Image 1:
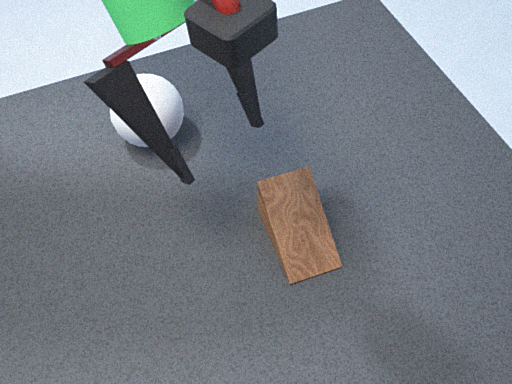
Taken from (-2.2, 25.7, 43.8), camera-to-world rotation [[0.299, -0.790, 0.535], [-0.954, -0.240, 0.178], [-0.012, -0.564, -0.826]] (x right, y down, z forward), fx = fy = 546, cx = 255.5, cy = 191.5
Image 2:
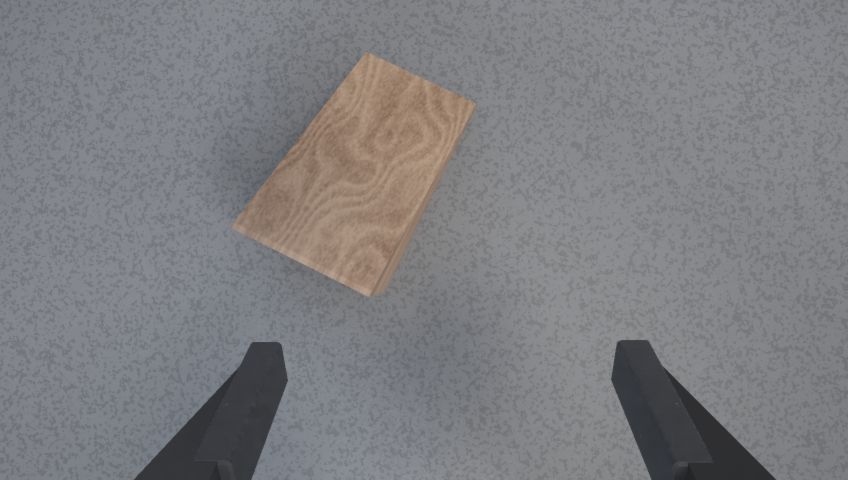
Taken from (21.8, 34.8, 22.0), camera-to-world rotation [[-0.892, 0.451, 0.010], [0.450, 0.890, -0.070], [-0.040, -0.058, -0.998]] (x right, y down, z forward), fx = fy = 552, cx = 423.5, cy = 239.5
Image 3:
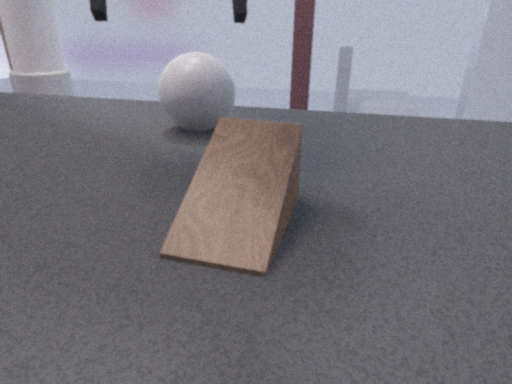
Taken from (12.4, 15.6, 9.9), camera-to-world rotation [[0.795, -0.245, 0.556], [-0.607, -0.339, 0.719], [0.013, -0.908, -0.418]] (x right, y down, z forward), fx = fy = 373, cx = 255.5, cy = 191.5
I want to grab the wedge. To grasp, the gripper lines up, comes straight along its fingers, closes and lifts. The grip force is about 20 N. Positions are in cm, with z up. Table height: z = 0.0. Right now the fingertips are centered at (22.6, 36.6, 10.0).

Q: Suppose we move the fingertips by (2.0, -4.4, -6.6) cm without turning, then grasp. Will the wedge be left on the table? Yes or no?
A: No
